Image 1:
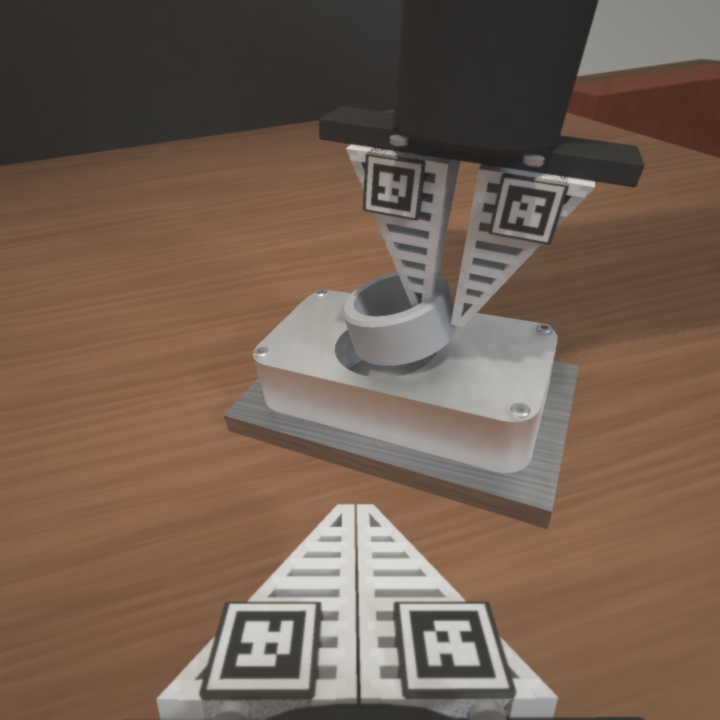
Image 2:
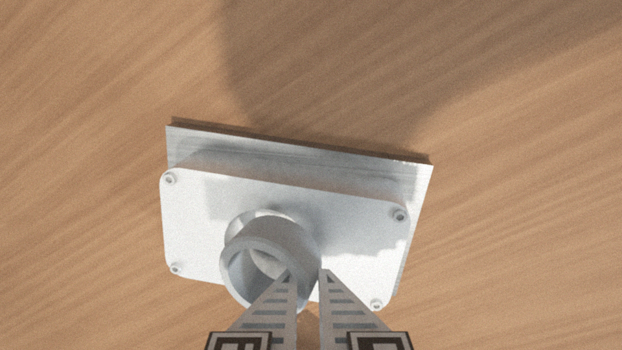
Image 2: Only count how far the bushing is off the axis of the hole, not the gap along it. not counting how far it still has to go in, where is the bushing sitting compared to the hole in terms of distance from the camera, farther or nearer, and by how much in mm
nearer, 3.3 mm
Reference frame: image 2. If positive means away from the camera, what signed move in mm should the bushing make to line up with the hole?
+3.3 mm
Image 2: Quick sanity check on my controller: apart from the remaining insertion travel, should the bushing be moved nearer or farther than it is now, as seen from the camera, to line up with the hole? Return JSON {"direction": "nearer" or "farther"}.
{"direction": "farther"}
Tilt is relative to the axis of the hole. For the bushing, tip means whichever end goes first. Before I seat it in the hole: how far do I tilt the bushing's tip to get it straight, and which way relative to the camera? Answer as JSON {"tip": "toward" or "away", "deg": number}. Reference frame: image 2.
{"tip": "away", "deg": 5}
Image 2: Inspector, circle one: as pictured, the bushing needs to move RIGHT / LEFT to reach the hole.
Left
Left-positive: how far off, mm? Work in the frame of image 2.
-6.5 mm
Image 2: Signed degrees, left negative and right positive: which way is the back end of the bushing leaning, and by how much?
-11°
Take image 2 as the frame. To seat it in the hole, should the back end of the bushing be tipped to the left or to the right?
right
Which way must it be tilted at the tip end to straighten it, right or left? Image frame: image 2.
left
